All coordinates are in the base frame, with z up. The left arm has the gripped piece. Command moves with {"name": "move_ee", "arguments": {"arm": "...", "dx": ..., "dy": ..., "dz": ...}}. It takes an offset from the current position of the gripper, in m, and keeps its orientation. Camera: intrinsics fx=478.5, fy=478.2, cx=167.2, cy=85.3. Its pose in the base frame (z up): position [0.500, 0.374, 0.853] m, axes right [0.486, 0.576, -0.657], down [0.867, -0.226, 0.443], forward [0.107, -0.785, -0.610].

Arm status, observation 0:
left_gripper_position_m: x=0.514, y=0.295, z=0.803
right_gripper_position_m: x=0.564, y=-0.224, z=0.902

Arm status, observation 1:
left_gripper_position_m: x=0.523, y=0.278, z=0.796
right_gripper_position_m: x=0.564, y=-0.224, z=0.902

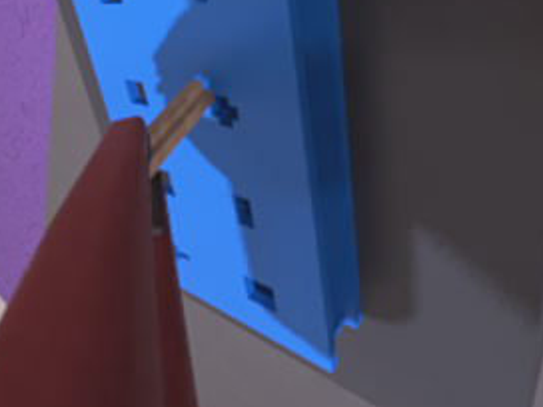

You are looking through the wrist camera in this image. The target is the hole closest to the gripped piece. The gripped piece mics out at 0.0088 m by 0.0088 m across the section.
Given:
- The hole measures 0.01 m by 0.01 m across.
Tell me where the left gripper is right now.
x=0.523, y=0.278, z=0.796
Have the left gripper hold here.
{"name": "move_ee", "arguments": {"arm": "left", "dx": 0.000, "dy": 0.000, "dz": 0.000}}
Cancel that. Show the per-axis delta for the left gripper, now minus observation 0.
x=0.009, y=-0.017, z=-0.007
